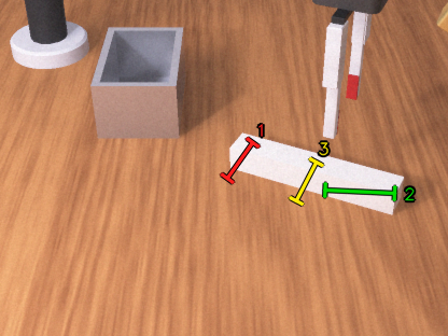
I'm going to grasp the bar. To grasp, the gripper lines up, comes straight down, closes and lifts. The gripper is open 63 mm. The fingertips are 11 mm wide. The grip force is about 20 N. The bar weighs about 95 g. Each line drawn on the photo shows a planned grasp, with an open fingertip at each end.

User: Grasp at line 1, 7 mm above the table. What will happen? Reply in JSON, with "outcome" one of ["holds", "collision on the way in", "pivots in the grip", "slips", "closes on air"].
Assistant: {"outcome": "holds"}
